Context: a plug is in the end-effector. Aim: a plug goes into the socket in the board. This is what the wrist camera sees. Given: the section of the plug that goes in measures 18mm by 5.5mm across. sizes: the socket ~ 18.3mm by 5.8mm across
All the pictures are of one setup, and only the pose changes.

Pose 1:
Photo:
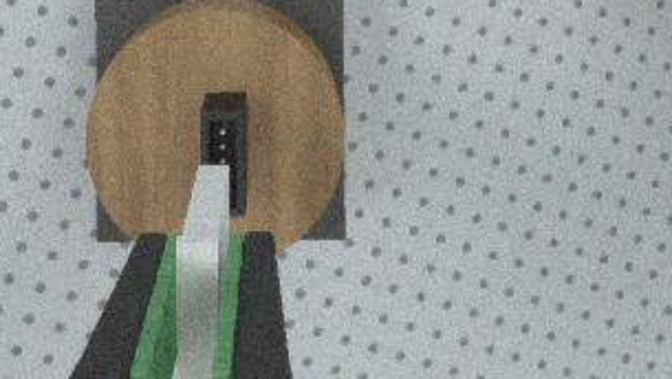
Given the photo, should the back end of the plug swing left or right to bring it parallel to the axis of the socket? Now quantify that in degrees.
0.0°

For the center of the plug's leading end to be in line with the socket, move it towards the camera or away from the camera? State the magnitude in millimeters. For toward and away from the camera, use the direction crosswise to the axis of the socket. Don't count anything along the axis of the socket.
0.0 mm

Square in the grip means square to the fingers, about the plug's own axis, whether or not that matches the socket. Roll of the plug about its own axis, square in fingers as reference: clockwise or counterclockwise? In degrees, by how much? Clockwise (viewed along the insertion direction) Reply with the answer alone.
0.0°

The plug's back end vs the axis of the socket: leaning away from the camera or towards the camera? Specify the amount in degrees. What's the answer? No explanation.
0.0°

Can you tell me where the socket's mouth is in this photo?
[222, 164]

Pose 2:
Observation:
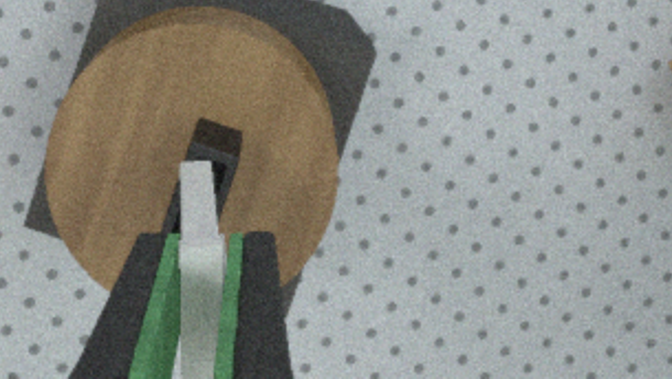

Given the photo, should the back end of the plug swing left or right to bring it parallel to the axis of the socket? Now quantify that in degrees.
8.2° left

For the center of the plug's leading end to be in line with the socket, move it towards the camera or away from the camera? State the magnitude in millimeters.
0.0 mm

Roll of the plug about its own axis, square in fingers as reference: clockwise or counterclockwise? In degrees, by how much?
0.1° clockwise

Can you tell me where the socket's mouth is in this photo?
[196, 208]

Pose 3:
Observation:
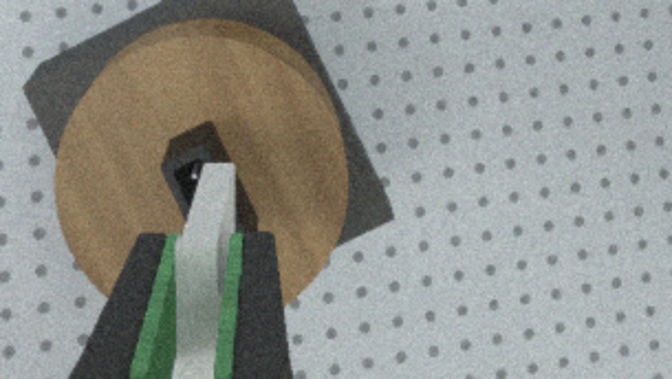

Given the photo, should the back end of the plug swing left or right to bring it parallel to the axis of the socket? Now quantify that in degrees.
2.0° right

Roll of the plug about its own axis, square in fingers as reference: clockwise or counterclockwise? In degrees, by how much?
0.0°

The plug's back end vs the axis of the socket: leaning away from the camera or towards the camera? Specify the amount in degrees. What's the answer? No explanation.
1.5° away

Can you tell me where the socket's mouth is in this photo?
[208, 210]

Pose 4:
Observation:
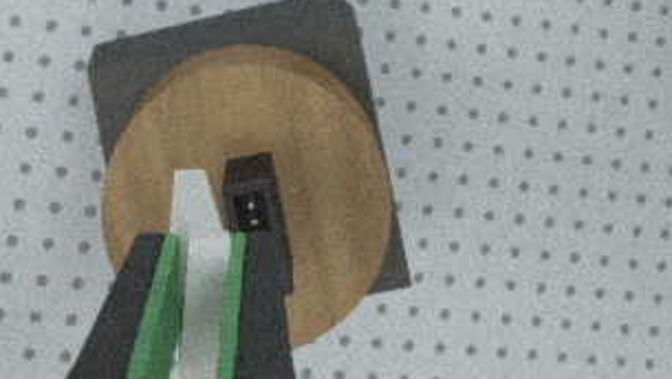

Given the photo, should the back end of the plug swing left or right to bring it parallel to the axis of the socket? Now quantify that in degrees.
11.9° left

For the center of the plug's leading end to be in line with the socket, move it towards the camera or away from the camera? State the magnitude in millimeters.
3.5 mm away

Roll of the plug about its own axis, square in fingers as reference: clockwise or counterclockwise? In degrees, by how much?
4.6° clockwise

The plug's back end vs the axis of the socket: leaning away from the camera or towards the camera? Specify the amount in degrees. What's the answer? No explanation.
4.1° towards

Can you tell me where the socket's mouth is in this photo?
[257, 242]

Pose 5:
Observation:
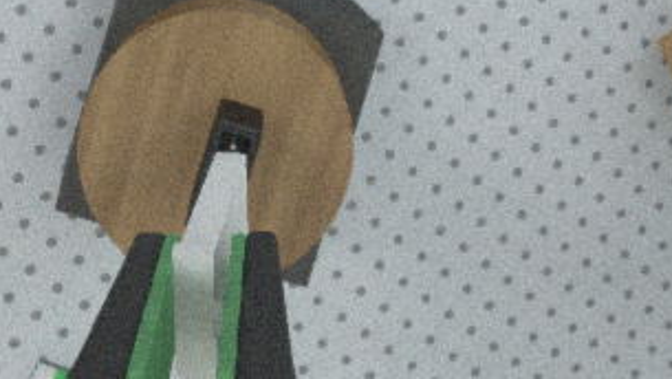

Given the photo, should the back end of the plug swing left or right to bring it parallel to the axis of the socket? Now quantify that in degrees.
7.3° right

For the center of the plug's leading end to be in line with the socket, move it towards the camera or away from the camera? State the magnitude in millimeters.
1.5 mm away

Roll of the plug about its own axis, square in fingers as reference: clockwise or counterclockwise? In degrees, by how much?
0.4° counterclockwise

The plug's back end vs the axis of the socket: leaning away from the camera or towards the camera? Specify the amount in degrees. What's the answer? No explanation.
8.3° away

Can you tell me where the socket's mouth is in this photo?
[223, 180]

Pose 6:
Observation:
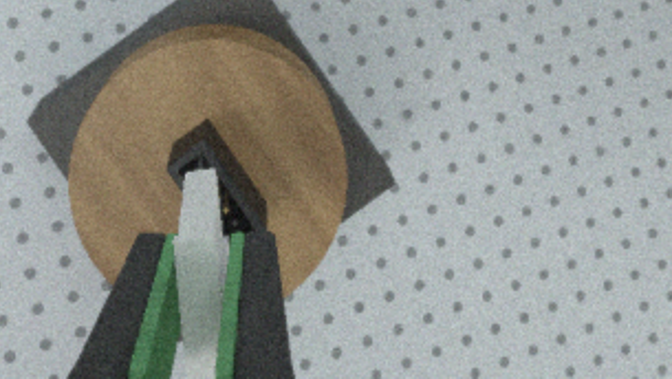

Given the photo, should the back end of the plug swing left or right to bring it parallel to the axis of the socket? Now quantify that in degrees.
2.1° left

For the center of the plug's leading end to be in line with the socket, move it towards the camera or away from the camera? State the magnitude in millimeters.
0.5 mm away

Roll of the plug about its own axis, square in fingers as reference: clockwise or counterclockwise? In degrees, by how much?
5.7° counterclockwise

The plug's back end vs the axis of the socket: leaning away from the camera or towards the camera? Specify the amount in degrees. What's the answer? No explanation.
1.8° towards

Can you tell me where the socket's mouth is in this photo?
[216, 200]

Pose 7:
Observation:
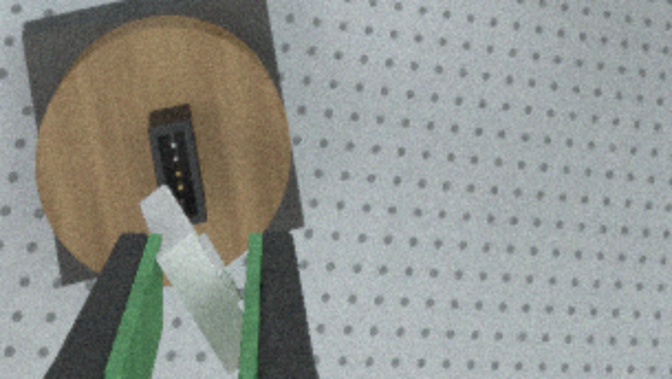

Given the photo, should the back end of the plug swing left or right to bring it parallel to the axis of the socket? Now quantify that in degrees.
8.7° left

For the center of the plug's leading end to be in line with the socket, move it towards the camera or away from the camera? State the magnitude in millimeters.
0.0 mm

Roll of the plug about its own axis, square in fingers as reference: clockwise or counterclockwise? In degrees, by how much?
32.8° counterclockwise

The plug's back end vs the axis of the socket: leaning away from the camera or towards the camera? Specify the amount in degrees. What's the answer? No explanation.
5.8° towards

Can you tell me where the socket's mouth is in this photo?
[177, 176]

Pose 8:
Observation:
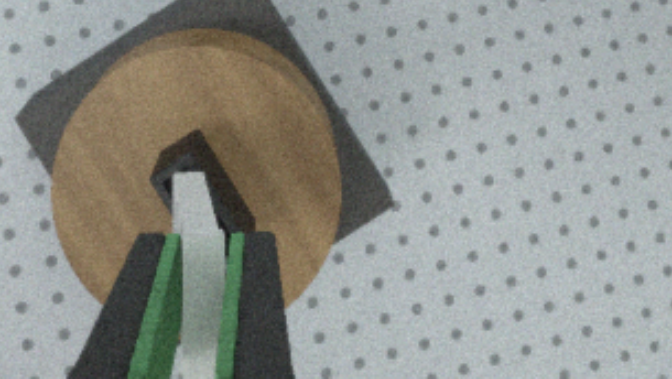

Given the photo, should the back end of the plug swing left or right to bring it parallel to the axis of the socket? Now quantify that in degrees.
10.5° left

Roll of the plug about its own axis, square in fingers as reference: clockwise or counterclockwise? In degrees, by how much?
0.3° counterclockwise

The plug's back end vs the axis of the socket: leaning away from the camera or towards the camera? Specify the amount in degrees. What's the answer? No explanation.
5.7° towards

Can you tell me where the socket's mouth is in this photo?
[201, 216]
